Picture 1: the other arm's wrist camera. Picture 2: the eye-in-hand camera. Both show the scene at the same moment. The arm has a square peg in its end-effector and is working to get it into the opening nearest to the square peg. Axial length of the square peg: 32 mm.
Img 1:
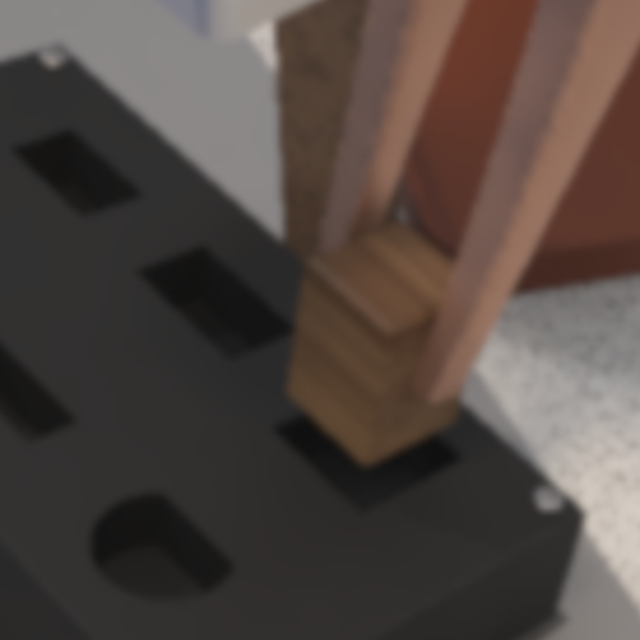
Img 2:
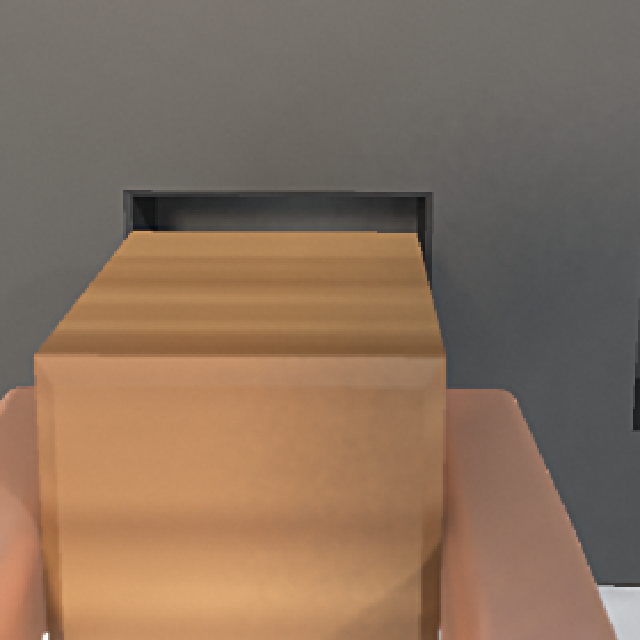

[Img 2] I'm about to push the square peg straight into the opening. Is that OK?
Yes. It's lined up and straight, so push it straight in.
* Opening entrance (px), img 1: (369, 442)
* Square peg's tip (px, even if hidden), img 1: (371, 411)
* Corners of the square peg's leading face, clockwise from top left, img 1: (296, 399), (377, 361), (446, 423), (365, 464)
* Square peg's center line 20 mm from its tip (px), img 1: (387, 326)
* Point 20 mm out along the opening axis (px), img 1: (384, 360)
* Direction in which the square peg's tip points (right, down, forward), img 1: [-0.23, 0.67, 0.70]
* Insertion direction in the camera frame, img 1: [-0.23, 0.67, 0.70]
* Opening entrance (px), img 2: (279, 339)
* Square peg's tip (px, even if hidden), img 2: (276, 362)
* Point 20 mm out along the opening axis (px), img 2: (262, 427)
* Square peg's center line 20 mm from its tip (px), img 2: (257, 465)
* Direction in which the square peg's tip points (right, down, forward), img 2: [-0.01, -0.20, 0.98]
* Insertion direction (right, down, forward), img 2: [-0.01, -0.20, 0.98]
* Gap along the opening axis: 7.9 mm
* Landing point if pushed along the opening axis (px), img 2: (281, 332)
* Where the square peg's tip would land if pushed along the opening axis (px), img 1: (365, 443)

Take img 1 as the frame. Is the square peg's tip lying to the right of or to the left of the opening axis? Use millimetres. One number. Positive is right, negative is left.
-0.6
